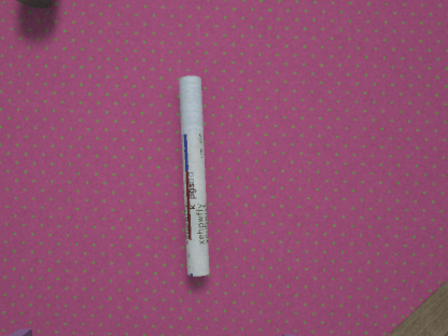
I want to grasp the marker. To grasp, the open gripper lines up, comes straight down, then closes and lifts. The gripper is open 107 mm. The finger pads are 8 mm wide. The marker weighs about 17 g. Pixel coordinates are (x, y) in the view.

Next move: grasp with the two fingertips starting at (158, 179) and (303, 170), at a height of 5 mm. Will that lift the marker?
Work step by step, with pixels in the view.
Way in: clear.
The fingers overlap it by 11 mm from their tips.
Width at the pads: 15 mm
Once gripped, the pads press on it head-on.
Weight: about 17 g
Center of mass: (194, 176), 0 mm horizontally from the middle of where it's gripped
The pads can hold that.
Answer: Yes.
